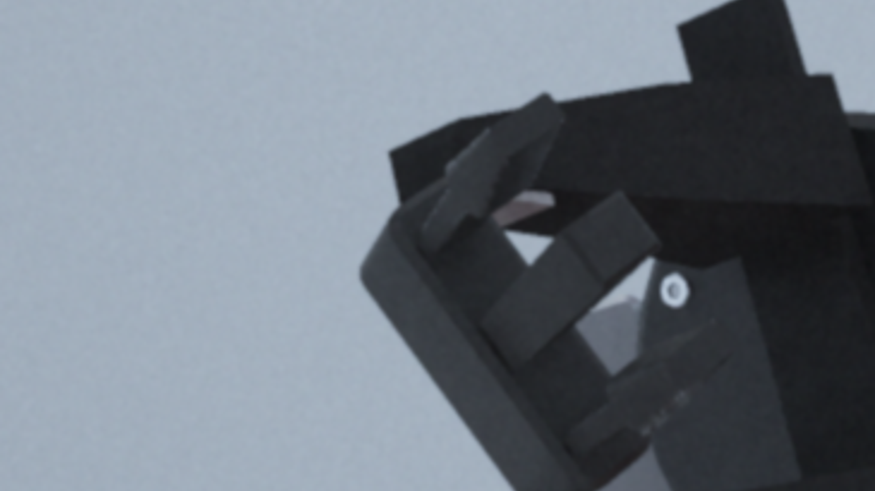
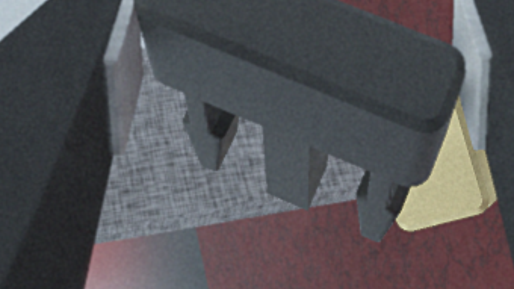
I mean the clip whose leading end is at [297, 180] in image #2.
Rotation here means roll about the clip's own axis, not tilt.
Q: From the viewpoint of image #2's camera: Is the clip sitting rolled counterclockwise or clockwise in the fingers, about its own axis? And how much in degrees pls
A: 24.5° clockwise

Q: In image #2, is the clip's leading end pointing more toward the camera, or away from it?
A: away

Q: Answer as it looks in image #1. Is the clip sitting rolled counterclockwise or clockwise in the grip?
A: counterclockwise
